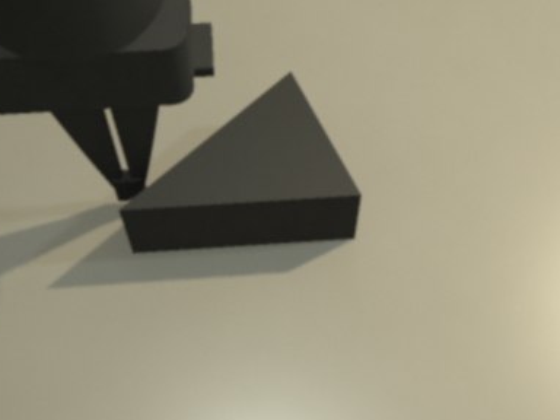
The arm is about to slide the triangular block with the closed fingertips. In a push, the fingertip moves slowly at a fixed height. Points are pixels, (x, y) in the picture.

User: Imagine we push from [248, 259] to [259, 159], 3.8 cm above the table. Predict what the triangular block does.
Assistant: It slides along with almost no turn.
